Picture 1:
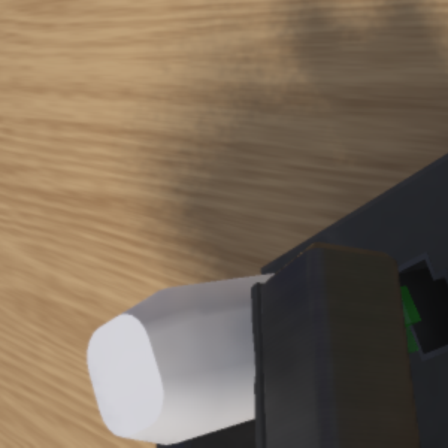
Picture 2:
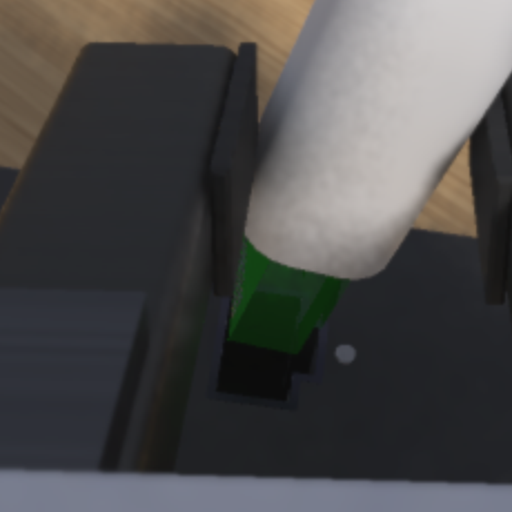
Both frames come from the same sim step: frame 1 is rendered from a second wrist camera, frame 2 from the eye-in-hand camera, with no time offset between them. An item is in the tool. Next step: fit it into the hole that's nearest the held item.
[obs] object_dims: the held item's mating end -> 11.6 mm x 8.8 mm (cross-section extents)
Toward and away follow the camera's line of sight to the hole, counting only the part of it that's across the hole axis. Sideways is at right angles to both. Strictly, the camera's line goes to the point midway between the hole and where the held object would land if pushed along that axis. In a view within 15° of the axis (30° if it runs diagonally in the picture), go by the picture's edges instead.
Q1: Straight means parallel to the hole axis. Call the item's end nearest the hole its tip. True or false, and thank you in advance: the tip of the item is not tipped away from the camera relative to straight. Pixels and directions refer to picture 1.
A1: False

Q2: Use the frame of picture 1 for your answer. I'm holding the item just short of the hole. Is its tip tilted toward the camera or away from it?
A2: Away from the camera.

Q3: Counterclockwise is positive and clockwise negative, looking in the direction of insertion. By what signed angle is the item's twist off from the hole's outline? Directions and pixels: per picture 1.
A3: +2°

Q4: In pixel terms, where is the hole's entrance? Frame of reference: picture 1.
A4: (424, 306)

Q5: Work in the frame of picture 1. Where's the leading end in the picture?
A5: (385, 317)

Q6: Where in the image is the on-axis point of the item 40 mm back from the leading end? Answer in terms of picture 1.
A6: (179, 362)

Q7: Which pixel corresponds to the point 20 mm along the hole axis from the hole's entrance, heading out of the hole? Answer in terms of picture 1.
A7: (325, 332)

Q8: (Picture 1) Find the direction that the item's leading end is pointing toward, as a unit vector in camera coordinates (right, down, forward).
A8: [0.68, 0.07, 0.73]

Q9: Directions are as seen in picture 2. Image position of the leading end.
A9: (267, 295)

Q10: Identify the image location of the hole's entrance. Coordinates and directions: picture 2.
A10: (259, 343)

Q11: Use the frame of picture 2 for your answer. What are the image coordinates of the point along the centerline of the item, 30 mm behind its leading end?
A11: (376, 95)

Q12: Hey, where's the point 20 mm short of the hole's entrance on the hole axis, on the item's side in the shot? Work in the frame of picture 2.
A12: (282, 220)

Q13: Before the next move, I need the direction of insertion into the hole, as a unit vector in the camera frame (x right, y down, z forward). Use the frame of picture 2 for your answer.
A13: [-0.16, 0.69, 0.70]

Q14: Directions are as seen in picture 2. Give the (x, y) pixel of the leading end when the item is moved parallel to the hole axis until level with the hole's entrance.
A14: (258, 343)

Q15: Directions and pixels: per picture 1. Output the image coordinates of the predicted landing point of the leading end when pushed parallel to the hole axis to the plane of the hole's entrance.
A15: (423, 307)
